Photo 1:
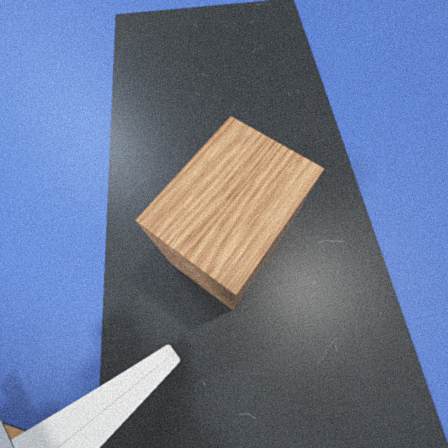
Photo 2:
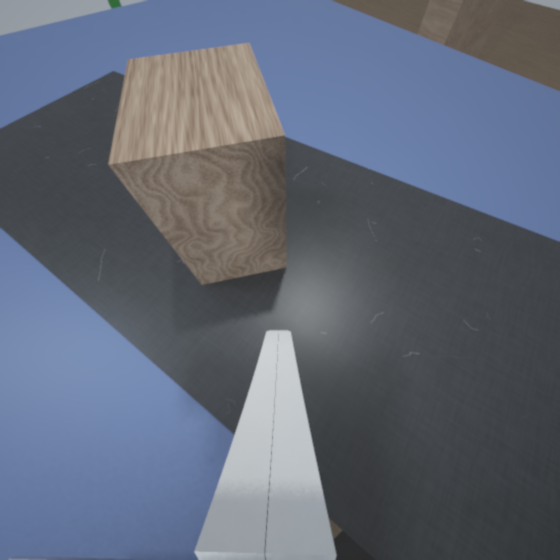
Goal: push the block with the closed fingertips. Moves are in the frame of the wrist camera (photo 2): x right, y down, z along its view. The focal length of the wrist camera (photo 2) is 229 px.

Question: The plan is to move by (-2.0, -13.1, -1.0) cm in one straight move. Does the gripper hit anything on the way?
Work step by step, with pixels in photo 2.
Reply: Path of the gripper's tip: (278, 332) to (241, 86)
Height above the table: 1.0 cm to 7.9 cm
After 5.2 cm, a finger hits the block at (254, 238).
Answer: Yes
